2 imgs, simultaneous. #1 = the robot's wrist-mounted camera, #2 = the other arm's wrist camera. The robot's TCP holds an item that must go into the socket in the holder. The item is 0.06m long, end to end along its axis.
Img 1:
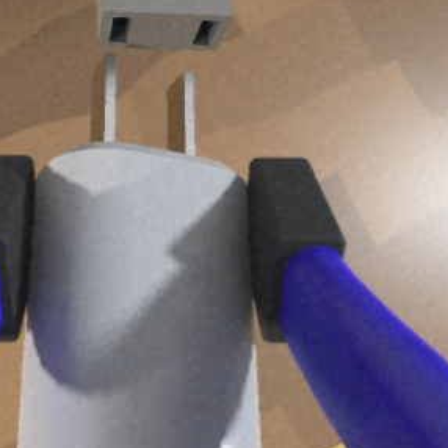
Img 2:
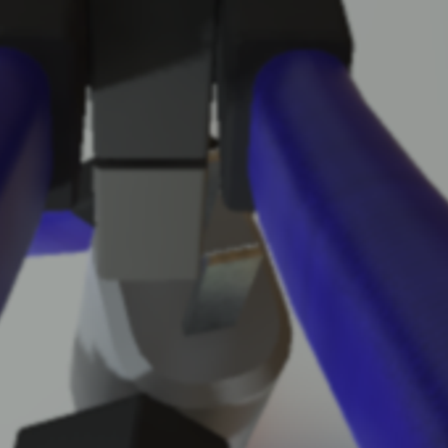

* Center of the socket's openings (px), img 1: (163, 31)
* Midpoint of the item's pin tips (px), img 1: (142, 70)
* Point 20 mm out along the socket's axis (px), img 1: (170, 162)
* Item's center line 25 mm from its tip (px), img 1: (141, 222)
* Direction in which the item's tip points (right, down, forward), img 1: [0.00, -0.93, 0.36]
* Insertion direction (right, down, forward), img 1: [-0.05, -0.97, 0.24]
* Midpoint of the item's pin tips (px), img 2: (217, 203)
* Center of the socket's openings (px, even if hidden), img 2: (150, 204)
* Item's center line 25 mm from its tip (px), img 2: (184, 306)
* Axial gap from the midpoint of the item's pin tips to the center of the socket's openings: 2.8 mm
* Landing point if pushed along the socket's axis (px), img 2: (218, 188)
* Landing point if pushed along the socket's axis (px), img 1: (142, 54)

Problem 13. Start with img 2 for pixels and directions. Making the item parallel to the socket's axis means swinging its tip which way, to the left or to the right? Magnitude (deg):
7 deg left

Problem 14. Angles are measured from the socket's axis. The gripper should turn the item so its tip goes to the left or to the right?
So the tip goes to the left.

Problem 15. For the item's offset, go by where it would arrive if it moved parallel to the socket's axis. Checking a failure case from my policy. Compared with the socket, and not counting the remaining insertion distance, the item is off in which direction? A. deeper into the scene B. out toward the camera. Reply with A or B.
A

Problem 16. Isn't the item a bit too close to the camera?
No

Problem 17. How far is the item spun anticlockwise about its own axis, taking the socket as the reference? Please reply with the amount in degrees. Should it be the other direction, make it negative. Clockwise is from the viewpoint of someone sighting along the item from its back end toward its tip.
-15

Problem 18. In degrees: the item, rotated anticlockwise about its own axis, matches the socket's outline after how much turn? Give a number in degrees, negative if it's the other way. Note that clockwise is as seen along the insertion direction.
15

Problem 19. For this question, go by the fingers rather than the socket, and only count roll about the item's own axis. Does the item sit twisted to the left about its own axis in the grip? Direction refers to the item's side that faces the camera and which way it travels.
No

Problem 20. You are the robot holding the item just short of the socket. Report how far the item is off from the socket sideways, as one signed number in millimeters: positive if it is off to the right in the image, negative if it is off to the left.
+7.3 mm

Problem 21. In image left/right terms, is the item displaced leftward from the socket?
No

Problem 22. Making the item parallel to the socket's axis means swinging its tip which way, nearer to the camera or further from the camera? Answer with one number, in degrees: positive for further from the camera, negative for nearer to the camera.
3

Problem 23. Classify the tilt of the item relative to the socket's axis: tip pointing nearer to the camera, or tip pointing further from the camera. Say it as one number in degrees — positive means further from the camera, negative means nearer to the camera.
-3

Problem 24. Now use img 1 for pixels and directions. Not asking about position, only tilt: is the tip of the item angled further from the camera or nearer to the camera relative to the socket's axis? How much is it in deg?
7 deg further

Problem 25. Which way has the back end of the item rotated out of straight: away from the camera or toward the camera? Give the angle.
Toward the camera, 7°
